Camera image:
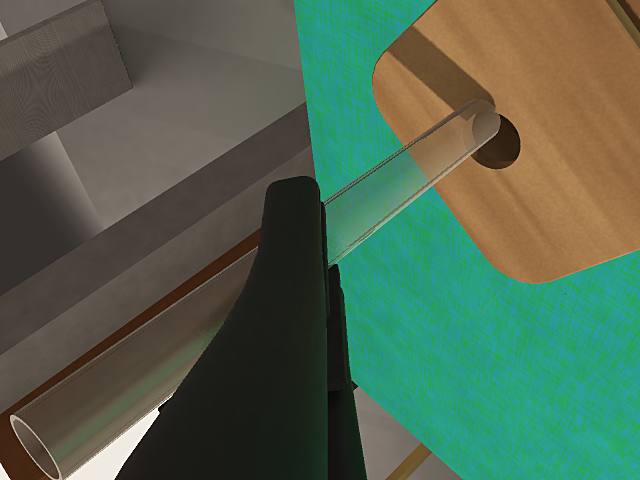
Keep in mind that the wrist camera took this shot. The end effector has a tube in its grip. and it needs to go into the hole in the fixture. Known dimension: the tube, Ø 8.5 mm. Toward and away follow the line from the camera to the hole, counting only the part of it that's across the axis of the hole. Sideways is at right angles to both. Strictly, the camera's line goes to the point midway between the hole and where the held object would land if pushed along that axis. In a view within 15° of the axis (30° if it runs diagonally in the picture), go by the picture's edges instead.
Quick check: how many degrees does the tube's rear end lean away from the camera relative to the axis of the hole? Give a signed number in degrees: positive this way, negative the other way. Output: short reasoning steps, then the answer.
If it were straight, the tube would be seen about 36° from end-on
It's seen about 33° from end-on
Its rear end leans 36 - 33 = 3° towards the camera, so its tip points away from the camera
Answer: -3
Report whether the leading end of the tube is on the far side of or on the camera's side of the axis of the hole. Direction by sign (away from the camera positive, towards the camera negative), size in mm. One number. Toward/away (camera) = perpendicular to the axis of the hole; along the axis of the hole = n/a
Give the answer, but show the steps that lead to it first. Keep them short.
Tip at (480, 119), hole at (491, 140)
Gap along the axis ≈ 2.6 mm
Pushed straight in, it lands at (486, 114)
Its miss has a component of 13.2 px towards the camera
Scale that way ≈ 4.23 px/mm
Offset = 13.2 / 4.23 = 3.1 mm
Answer: -3.1
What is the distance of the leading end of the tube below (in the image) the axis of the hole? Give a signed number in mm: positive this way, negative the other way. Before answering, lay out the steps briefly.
Tip at (480, 119), hole at (491, 140)
Gap along the axis ≈ 2.6 mm
Pushed straight in, it lands at (486, 114)
Its miss has a component of 23.1 px up in the image
Scale that way ≈ 4.97 px/mm
Offset = 23.1 / 4.97 = 4.6 mm
Answer: -4.6
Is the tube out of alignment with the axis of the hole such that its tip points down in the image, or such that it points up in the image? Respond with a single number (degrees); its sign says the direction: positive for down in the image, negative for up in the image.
1
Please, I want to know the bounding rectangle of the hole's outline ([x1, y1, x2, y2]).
[463, 111, 520, 169]
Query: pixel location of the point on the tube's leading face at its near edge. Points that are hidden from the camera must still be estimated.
(495, 107)
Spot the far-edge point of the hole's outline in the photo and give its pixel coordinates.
(471, 156)
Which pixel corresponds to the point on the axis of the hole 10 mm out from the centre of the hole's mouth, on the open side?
(466, 161)
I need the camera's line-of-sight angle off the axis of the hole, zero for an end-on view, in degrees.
36 degrees
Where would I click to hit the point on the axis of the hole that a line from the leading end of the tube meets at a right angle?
(484, 146)
